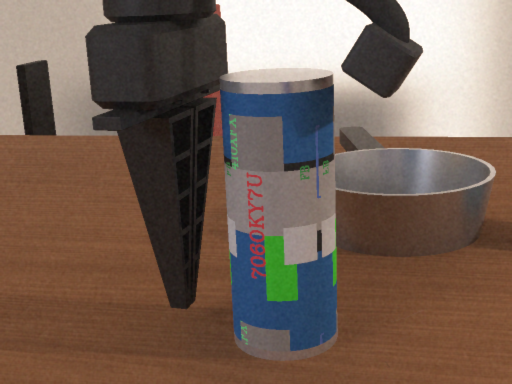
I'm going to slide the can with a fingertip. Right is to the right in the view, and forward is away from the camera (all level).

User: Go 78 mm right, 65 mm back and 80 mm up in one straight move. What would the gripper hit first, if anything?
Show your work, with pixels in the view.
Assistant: Path of the gripper's tip: (183, 304) to (339, 188)
Height above the table: 11 mm to 91 mm
After 22 mm, a finger hits the can at (223, 79).
Answer: The can
